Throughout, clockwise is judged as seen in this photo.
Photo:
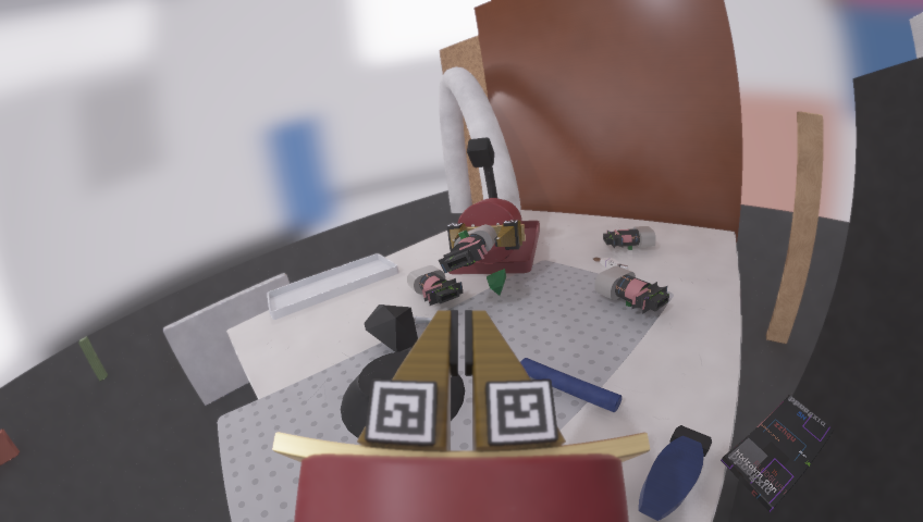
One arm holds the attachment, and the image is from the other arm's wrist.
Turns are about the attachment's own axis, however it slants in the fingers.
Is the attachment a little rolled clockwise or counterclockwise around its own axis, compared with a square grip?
counterclockwise
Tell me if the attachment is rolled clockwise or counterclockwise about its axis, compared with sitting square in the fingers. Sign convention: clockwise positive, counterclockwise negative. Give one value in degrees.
-20
